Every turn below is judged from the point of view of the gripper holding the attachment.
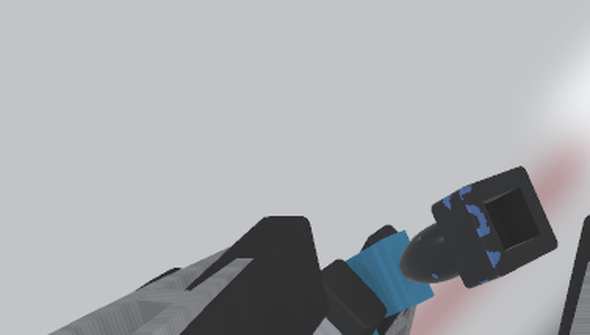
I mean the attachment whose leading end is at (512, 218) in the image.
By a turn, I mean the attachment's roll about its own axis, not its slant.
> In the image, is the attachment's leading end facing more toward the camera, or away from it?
Toward
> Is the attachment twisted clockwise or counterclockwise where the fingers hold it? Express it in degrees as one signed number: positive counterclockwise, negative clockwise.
11
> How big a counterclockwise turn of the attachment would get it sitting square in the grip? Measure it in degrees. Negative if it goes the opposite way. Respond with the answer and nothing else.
-11
